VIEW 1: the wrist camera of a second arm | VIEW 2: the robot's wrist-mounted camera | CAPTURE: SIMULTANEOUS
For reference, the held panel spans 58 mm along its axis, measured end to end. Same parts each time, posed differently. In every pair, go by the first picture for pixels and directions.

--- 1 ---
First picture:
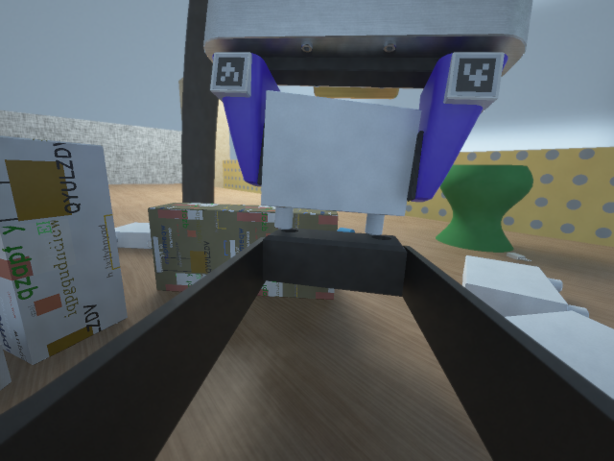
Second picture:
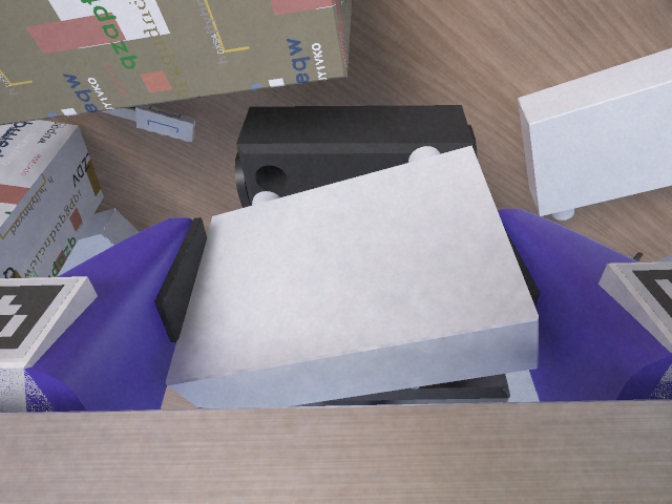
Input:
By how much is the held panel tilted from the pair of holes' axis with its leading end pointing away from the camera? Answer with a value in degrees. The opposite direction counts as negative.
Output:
0
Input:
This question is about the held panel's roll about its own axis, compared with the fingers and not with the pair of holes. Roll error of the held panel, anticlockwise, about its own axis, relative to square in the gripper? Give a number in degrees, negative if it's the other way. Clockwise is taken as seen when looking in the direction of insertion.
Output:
17
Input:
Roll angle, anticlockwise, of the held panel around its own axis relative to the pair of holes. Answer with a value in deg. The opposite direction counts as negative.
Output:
17
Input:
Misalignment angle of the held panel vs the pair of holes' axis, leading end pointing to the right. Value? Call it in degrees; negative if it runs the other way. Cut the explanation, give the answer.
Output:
-3
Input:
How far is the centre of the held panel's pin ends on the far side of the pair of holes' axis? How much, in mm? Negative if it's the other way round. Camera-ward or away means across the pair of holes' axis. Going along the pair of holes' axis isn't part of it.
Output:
0
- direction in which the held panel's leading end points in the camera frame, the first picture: [-0.09, 0.98, 0.19]

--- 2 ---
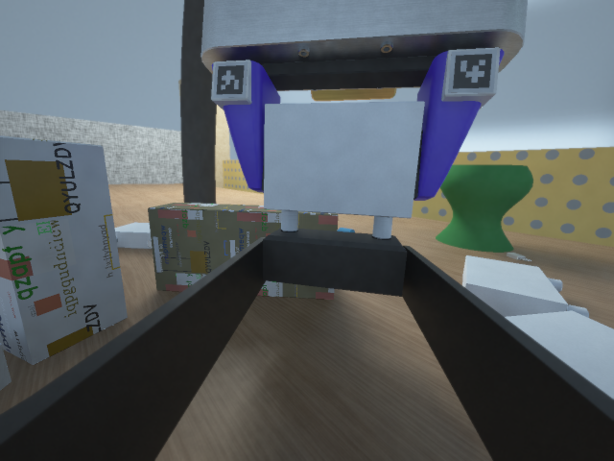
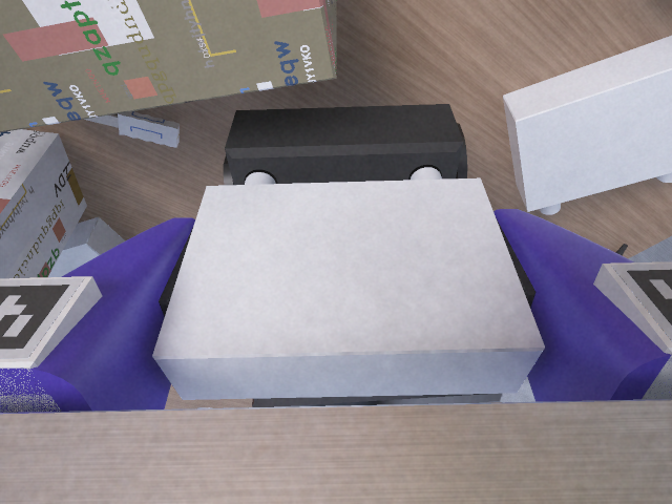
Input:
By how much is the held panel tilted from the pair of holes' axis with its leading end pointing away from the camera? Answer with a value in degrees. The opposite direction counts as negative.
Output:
0
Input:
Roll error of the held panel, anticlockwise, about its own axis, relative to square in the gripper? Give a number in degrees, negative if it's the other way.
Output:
0
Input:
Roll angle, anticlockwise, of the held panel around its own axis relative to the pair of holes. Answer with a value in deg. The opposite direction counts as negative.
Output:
0
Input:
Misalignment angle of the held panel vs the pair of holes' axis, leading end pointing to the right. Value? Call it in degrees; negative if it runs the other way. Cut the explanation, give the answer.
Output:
0
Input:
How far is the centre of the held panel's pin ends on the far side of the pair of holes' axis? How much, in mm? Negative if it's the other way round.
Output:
0
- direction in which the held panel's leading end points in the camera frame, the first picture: [-0.04, 0.98, 0.18]

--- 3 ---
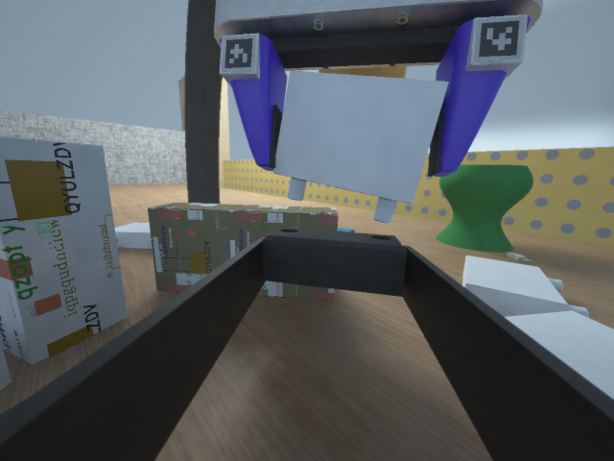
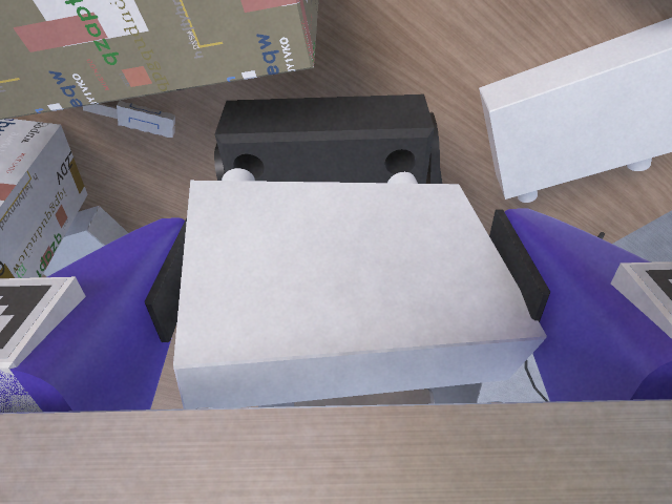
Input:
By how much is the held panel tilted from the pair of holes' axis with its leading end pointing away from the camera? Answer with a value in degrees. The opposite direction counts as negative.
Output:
1
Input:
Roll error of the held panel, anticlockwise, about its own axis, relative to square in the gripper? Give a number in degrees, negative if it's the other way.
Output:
-11
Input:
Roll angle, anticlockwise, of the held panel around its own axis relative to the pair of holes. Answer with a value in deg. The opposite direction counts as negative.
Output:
-10
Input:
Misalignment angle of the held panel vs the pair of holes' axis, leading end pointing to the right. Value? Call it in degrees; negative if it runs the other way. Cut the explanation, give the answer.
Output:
-9
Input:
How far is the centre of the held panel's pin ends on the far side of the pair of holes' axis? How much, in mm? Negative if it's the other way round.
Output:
3
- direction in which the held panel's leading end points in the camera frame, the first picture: [-0.20, 0.95, 0.22]

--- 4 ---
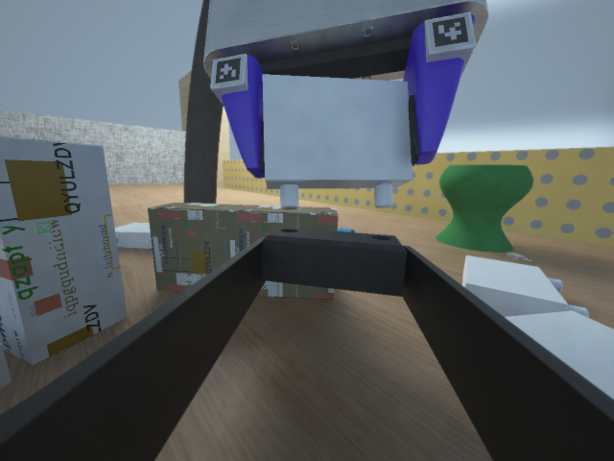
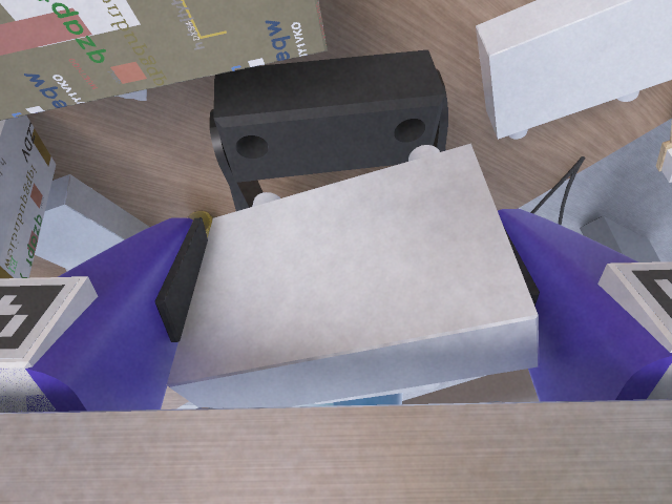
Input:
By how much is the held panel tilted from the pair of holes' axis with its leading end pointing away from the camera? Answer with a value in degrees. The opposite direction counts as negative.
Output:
-13
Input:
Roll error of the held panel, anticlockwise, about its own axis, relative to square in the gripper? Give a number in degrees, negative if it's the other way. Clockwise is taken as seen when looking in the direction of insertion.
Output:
18
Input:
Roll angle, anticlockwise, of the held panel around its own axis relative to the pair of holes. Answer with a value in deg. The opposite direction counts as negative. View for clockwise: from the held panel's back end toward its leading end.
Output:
18
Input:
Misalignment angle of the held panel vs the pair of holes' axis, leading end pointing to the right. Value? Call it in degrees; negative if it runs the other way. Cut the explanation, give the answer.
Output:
6
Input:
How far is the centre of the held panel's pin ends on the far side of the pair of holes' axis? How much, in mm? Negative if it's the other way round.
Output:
-3
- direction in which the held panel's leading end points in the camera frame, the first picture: [0.03, 1.00, -0.05]

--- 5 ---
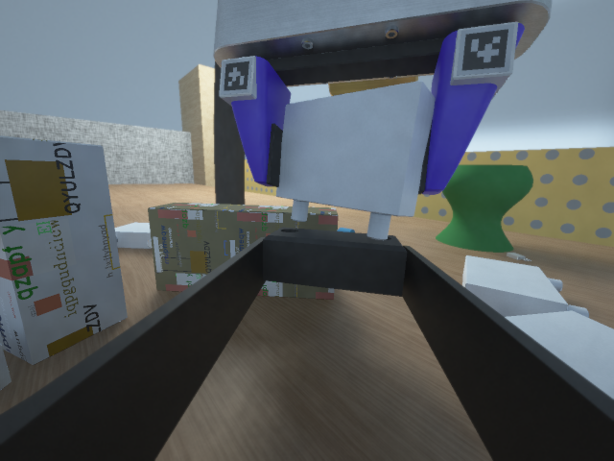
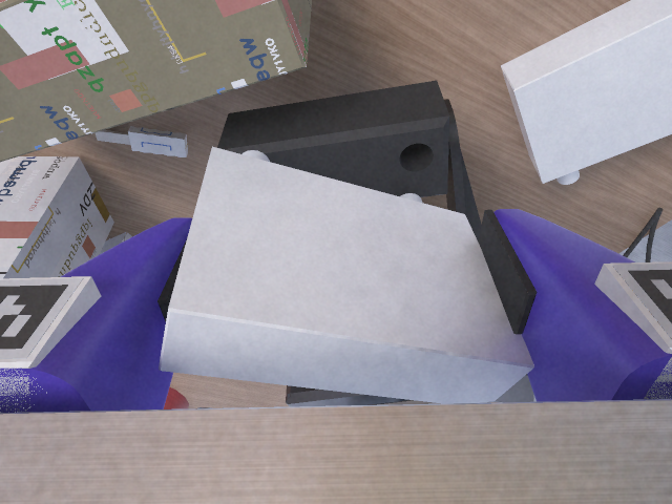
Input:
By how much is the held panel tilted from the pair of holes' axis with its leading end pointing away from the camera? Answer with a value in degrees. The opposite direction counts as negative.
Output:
-3
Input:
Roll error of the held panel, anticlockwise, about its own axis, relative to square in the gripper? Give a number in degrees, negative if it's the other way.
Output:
-22
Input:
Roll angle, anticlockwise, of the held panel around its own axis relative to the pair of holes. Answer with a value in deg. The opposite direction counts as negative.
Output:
-30
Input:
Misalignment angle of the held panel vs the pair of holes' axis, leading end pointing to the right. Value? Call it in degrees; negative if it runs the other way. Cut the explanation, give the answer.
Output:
-5
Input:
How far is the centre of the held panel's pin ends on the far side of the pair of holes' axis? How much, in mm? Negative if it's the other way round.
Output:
-3
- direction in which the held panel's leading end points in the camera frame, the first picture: [-0.13, 0.98, 0.14]

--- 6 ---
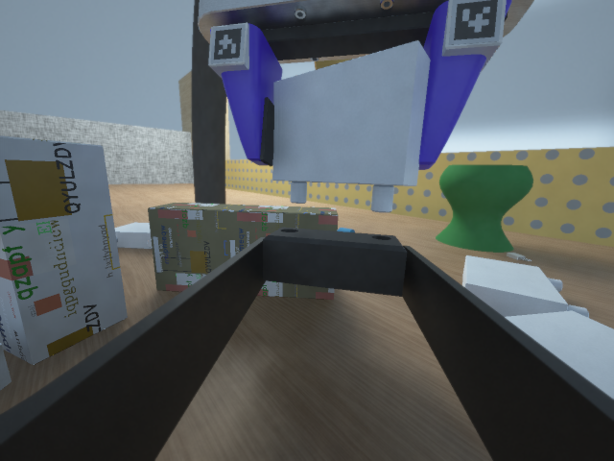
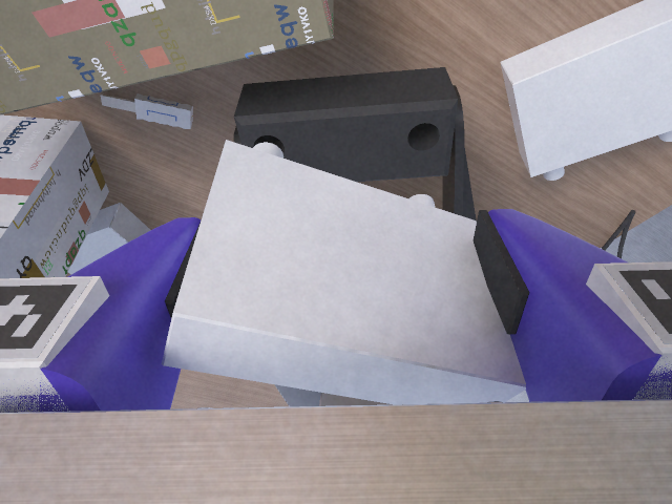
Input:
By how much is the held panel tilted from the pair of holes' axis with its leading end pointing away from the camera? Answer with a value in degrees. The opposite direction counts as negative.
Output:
0
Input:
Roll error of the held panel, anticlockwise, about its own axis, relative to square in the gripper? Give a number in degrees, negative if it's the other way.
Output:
-24
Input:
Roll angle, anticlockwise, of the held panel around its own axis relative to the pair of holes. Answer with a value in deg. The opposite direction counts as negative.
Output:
-27
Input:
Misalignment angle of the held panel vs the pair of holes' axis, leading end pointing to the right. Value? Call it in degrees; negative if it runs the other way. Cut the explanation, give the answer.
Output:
0
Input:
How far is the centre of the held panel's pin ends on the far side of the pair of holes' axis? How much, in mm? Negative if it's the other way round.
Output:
-3
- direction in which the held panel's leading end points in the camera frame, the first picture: [-0.04, 0.98, 0.18]
